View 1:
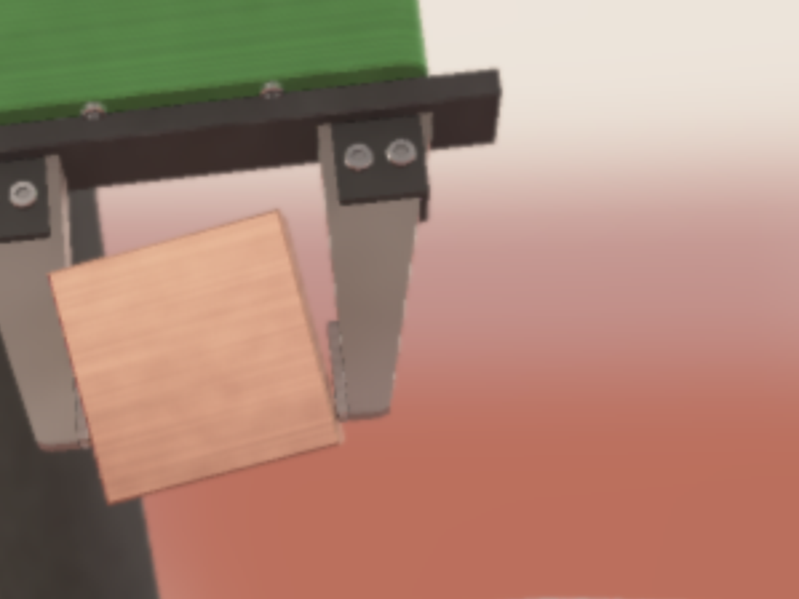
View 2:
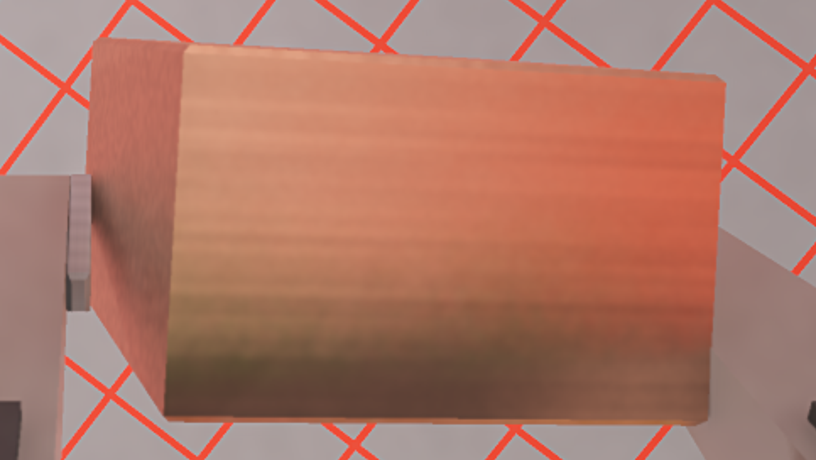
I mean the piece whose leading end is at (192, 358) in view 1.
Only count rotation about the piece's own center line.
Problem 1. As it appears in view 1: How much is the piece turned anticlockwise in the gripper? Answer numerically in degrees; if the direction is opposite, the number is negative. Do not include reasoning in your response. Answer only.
9
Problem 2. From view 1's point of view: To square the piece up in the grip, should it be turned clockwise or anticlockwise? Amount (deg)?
clockwise, 9°
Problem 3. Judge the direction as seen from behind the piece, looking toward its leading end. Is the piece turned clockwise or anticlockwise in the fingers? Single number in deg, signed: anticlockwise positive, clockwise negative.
-9
